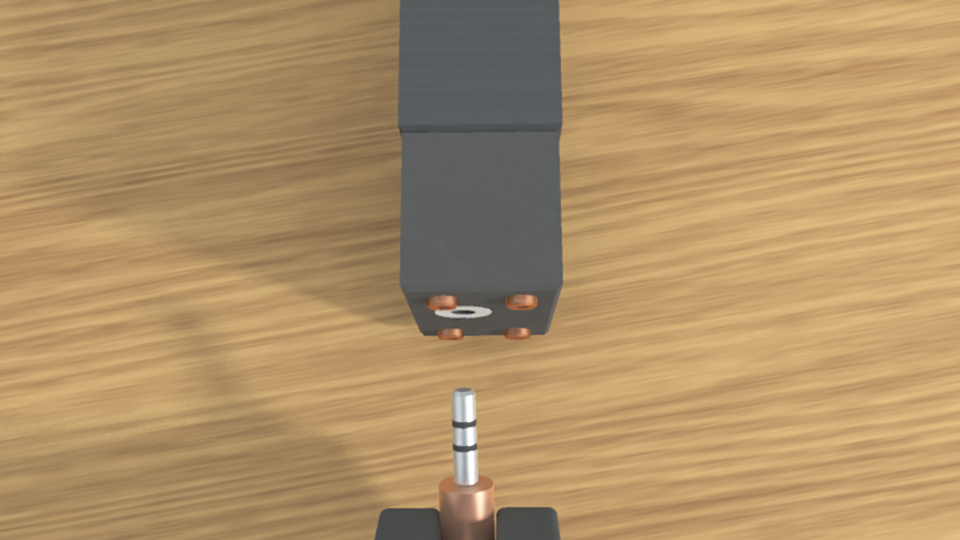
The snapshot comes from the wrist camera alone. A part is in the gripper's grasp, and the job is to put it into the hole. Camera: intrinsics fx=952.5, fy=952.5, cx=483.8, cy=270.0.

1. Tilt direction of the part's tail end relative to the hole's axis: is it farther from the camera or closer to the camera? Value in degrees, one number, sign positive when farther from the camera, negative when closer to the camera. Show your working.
If it were straight, the part would be seen about 83° from end-on
It's seen about 105° from end-on
Its tail end leans 105 - 83 = 22° farther from the camera, so its tip points closer to the camera
=> 22
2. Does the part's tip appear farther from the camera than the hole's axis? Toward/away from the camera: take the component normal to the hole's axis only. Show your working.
Tip at [463, 389], hole at [463, 312]
Gap along the axis ≈ 11.9 mm
Pushed straight in, it lands at [463, 308]
Its miss has a component of 3.9 px closer to the camera
Scale that way ≈ 1.36 px/mm
Offset = 3.9 / 1.36 = 2.9 mm
=> No
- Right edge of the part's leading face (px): [471, 389]
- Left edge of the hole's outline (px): [450, 312]
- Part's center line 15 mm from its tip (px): [466, 490]
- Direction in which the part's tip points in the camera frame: [-0.03, -0.99, -0.14]
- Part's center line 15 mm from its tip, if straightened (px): [463, 497]
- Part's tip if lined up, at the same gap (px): [463, 392]
